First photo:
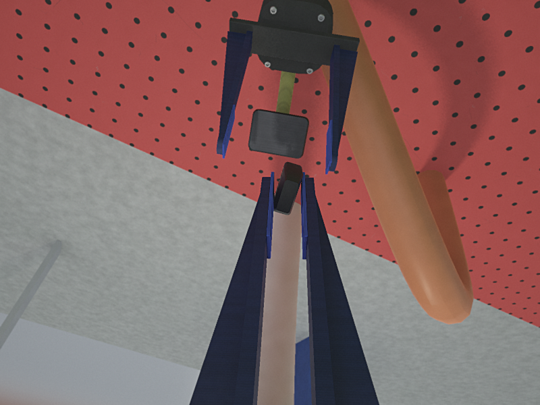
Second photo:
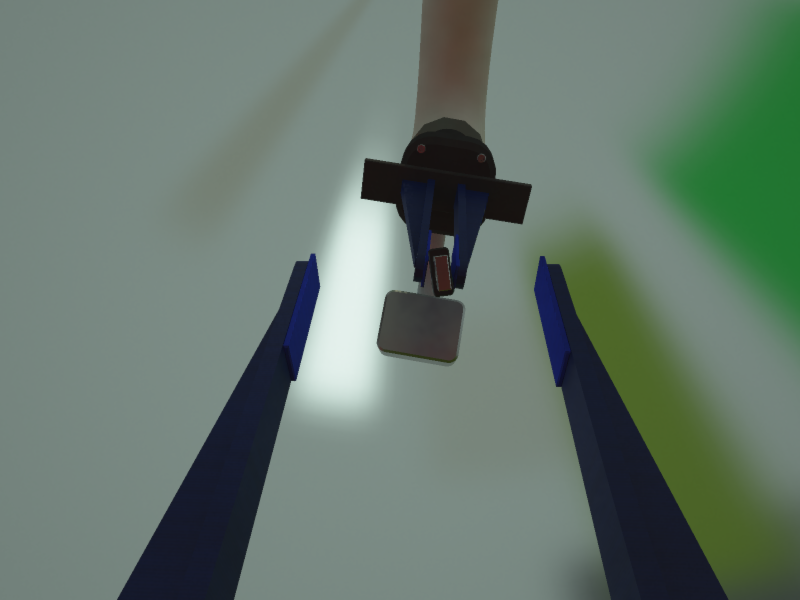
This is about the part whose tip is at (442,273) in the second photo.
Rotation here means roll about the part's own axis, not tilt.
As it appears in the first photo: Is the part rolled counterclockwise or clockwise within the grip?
Clockwise
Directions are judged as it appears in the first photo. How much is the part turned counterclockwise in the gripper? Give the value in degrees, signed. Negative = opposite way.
-17
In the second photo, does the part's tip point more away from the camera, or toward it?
Toward
